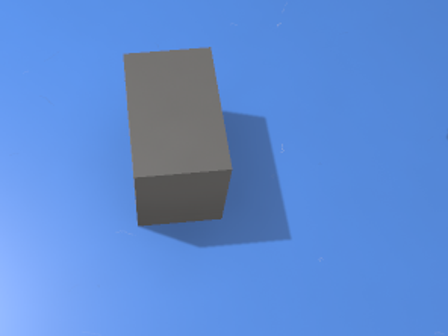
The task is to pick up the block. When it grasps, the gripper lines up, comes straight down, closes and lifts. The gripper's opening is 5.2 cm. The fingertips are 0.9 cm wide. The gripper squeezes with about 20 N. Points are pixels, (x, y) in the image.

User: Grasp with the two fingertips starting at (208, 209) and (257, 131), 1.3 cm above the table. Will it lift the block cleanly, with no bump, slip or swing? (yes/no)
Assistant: no
